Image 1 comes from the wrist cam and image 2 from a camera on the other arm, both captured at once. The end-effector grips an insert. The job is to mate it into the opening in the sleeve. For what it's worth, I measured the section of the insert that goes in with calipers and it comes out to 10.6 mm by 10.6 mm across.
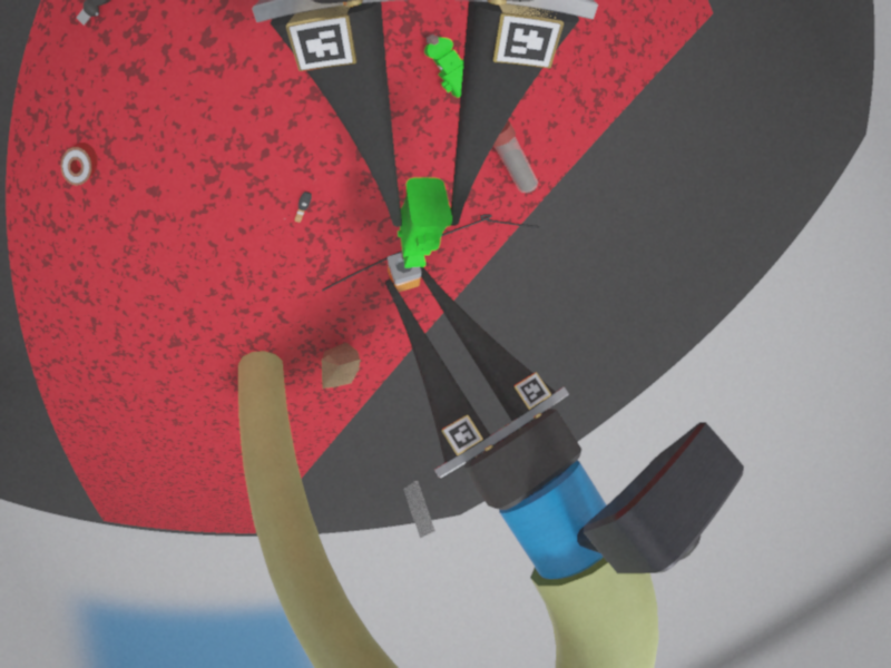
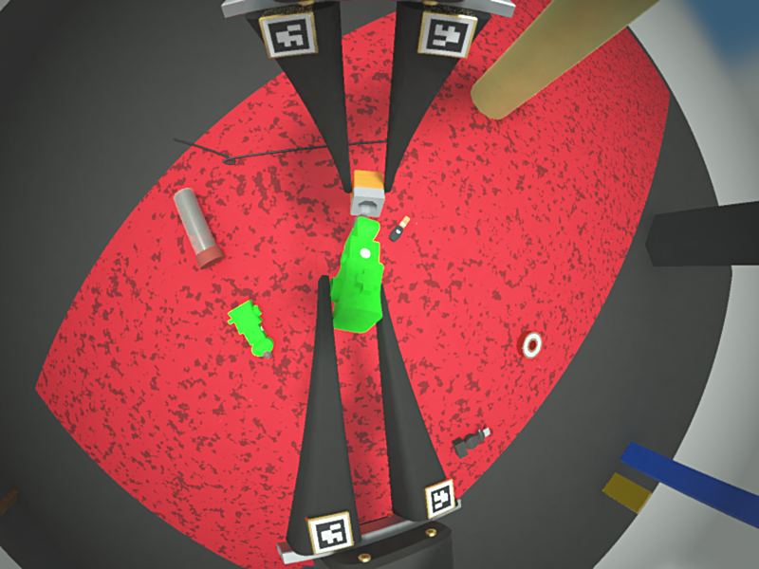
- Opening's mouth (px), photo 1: [404, 264]
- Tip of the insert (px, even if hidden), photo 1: [408, 257]
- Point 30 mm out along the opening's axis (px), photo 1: [405, 242]
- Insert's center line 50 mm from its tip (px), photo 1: [422, 217]
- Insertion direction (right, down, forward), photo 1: [-0.12, 0.25, 0.96]
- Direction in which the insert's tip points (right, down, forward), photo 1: [-0.23, 0.22, 0.95]
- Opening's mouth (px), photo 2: [367, 206]
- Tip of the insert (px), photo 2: [362, 217]
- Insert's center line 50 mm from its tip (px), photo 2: [356, 292]
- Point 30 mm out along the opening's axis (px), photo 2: [368, 248]
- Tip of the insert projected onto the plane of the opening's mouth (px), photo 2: [362, 206]
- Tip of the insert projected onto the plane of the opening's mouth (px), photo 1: [408, 263]

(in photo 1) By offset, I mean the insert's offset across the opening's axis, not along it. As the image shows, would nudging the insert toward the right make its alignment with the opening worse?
Yes

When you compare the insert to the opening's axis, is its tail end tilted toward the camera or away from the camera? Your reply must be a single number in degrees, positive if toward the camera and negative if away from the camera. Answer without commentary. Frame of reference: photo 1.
+1

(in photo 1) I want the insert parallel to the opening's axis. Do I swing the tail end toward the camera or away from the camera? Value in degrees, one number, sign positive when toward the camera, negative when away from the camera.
-1
